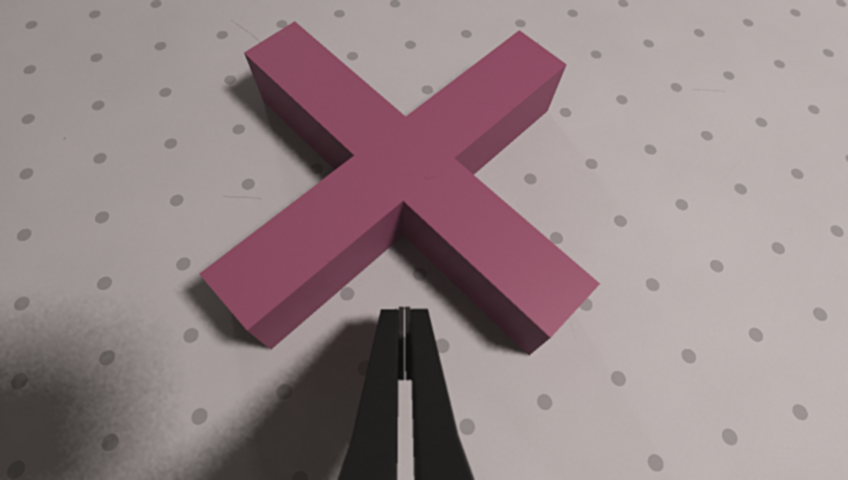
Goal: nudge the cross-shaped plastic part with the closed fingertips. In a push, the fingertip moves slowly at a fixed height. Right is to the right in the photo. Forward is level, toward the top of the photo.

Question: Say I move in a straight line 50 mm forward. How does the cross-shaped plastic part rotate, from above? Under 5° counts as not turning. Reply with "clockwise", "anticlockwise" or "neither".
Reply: neither

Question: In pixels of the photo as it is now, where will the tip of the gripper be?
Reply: (405, 176)

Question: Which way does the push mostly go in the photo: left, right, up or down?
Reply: up

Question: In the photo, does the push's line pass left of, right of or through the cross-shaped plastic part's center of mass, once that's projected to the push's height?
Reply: Through it

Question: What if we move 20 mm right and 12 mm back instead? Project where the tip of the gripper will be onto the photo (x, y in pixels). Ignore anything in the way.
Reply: (476, 371)

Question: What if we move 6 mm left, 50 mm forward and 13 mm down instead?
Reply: (388, 196)

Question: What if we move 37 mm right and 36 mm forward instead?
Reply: (524, 216)

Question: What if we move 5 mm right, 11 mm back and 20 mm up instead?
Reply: (423, 352)

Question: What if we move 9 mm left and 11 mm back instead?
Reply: (372, 367)
